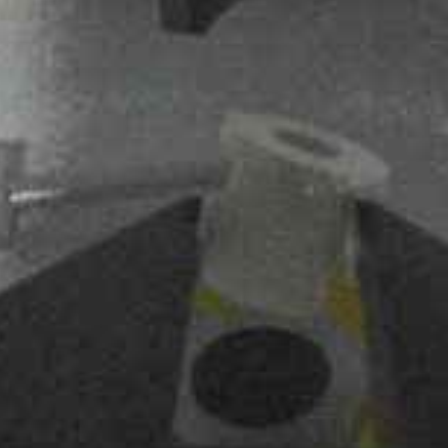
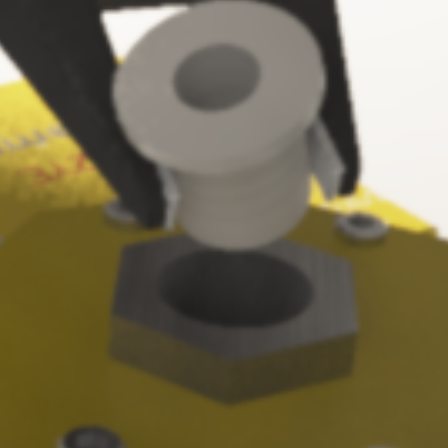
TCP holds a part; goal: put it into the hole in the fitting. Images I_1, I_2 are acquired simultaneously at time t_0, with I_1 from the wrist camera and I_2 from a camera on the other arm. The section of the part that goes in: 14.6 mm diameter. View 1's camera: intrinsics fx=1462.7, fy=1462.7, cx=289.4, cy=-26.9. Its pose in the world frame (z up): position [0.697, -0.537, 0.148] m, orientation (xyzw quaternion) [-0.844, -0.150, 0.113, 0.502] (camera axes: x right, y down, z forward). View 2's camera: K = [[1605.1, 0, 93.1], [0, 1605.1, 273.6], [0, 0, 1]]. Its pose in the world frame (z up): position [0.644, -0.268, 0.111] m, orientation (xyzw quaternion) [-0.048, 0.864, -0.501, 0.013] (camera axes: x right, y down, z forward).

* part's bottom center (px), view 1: (260, 287)
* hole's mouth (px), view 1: (259, 375)
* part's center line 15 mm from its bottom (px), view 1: (299, 166)
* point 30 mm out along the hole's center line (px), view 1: (246, 168)
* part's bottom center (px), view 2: (241, 190)
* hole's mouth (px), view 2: (234, 286)
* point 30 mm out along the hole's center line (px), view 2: (256, 22)
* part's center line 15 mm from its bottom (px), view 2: (220, 96)
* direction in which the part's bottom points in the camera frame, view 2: [0.21, 0.56, 0.80]
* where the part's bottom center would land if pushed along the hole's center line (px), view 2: (233, 293)
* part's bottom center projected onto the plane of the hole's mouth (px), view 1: (265, 367)
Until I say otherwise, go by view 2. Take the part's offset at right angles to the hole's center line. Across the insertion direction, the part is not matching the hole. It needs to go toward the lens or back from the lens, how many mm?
Back from the lens, 1.5 mm.
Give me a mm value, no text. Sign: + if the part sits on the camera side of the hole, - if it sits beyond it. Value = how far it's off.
1.5
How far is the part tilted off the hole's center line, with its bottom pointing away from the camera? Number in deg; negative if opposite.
27
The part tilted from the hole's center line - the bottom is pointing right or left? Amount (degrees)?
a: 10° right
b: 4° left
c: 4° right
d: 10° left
a
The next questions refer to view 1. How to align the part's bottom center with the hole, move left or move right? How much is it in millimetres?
left, 0.7 mm
